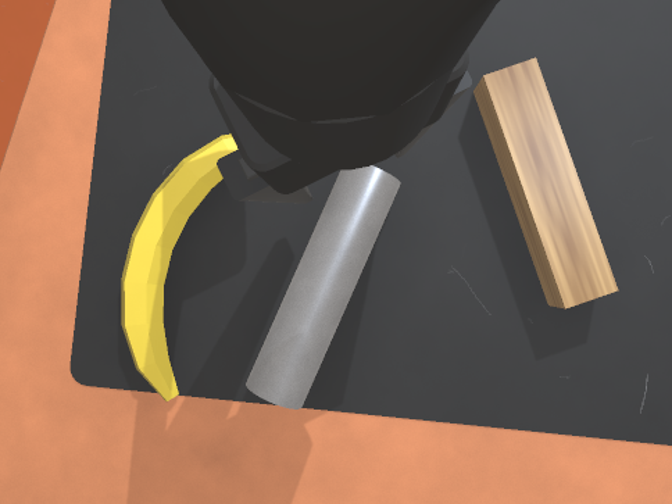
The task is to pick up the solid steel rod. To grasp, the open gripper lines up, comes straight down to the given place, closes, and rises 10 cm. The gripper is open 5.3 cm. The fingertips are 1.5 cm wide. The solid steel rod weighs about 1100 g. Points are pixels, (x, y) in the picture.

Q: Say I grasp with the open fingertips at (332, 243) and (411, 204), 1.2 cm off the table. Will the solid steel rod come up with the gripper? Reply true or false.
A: false
